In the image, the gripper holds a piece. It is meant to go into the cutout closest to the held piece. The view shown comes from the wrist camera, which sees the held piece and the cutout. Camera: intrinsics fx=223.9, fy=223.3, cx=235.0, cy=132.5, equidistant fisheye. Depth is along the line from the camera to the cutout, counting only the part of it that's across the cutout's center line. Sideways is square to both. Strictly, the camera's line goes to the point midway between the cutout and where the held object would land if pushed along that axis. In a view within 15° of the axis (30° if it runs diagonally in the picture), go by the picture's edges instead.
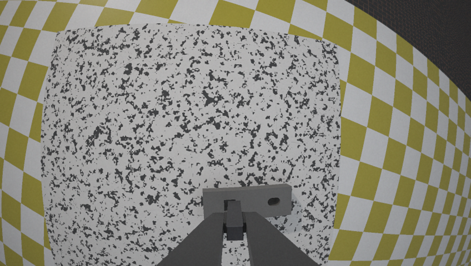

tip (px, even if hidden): [234, 206]
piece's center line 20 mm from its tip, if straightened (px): [238, 215]

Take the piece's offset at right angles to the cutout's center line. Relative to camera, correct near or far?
Far
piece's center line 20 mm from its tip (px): [234, 215]
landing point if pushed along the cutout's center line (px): [232, 201]
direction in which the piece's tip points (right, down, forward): [-0.01, 0.02, 1.00]

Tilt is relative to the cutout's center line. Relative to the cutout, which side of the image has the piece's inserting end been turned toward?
Right

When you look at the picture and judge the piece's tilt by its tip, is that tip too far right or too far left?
The tip is too far right.
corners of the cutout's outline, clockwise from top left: [223, 200], [235, 199], [235, 210], [224, 211]
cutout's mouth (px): [229, 205]
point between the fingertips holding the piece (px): [234, 216]
